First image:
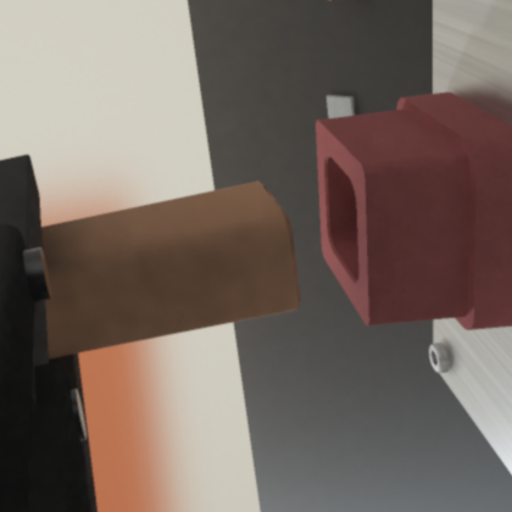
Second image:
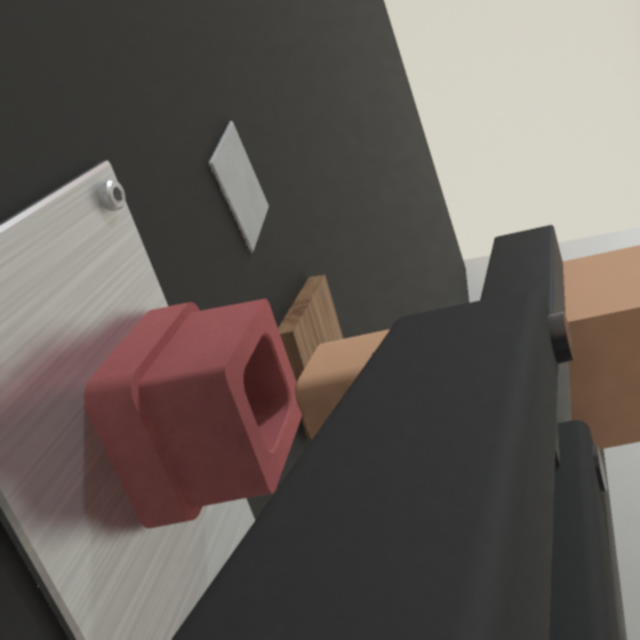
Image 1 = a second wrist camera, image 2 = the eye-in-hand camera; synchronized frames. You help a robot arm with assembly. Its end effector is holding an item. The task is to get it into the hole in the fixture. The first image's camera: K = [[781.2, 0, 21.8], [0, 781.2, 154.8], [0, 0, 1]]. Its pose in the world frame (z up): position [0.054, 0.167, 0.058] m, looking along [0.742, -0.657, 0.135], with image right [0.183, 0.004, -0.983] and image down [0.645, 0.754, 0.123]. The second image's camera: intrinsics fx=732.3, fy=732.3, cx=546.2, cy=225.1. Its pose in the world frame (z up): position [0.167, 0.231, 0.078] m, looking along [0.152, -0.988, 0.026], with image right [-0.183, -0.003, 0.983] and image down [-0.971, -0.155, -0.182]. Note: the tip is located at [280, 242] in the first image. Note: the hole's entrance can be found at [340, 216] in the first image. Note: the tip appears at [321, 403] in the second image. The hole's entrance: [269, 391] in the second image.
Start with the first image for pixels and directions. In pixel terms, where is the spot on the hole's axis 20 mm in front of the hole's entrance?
[219, 229]
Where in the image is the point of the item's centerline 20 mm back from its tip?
[157, 267]
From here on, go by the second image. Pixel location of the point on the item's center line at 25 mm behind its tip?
[454, 375]
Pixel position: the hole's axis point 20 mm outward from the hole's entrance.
[373, 371]
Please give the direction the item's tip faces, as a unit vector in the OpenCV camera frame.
[-0.97, 0.21, 0.08]
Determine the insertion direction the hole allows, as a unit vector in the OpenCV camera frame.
[-0.98, 0.18, -0.03]
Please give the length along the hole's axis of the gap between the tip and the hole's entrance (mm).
11.4
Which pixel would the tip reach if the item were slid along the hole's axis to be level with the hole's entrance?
[258, 414]
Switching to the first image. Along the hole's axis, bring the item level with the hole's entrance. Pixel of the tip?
[354, 234]
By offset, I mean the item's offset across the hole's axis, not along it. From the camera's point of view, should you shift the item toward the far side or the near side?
The far side
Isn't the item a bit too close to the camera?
Yes
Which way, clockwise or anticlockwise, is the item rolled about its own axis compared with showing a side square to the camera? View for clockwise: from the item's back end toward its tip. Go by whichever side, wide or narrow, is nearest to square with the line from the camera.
clockwise
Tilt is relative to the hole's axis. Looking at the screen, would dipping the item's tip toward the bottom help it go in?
Yes
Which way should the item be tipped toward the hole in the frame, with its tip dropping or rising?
dropping
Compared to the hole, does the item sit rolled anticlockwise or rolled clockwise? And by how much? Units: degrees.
3° clockwise
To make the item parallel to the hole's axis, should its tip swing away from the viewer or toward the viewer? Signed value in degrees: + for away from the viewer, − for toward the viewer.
-3
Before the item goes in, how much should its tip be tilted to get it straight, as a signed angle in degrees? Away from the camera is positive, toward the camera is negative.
-3°
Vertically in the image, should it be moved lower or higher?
Higher
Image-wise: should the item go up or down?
Up
